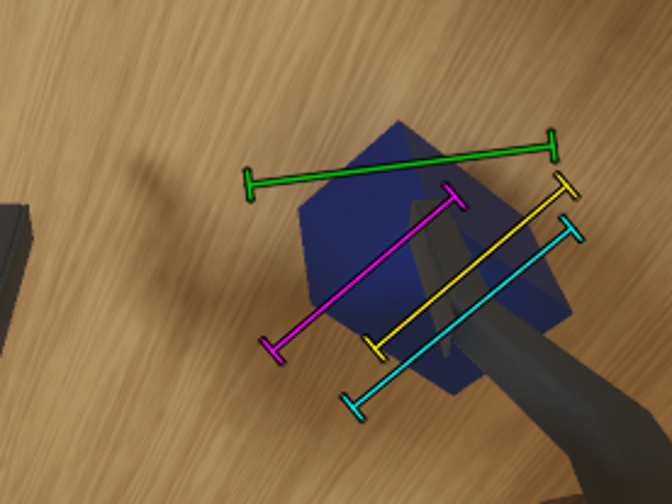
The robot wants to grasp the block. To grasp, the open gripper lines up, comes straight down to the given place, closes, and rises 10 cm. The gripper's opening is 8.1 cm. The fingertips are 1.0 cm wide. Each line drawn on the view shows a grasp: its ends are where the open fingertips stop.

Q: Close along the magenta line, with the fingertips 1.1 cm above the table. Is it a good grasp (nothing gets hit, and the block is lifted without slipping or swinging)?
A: No.
